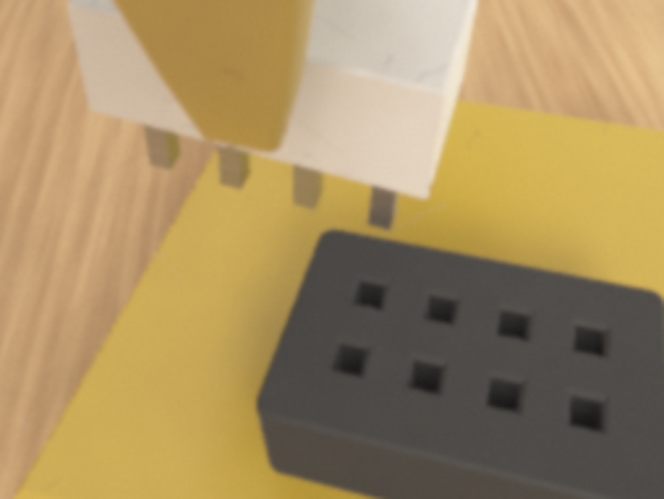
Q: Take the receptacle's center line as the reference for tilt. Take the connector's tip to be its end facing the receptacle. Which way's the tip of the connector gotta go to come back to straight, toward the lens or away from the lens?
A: Toward

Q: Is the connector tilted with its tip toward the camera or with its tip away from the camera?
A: It's tilted 2° with its tip away from the camera.

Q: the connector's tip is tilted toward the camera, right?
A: no

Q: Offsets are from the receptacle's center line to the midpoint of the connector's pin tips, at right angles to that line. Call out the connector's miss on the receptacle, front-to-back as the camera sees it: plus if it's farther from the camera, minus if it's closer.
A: +14 mm

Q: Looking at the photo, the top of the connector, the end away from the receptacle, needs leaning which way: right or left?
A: left

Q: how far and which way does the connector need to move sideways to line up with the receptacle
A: 19 mm right

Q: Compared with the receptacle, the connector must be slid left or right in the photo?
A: Right

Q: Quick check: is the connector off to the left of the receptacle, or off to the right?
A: It's off to the left.
